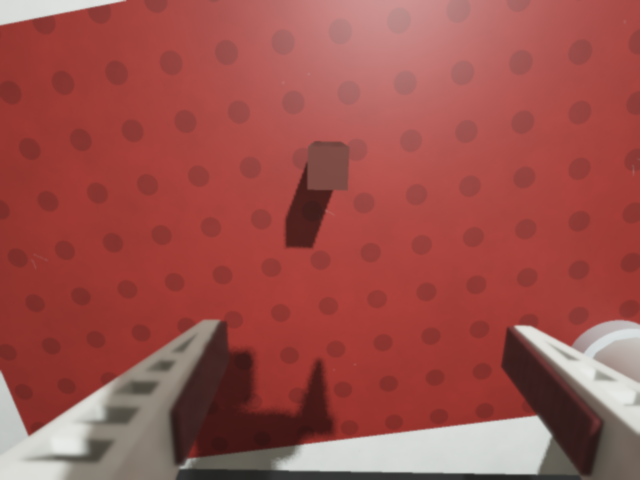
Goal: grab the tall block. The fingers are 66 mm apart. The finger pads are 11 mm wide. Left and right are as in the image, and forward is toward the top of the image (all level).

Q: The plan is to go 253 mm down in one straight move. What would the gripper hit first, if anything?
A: The tall block
